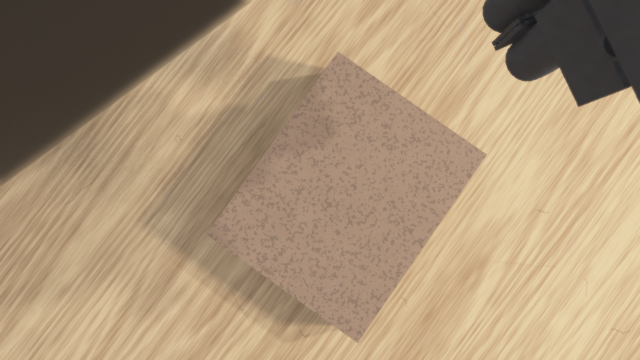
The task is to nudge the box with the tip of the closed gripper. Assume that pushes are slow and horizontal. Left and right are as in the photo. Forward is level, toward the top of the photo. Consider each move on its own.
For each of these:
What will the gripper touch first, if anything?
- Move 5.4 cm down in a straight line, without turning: Nothing
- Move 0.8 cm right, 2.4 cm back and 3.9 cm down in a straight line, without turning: Nothing
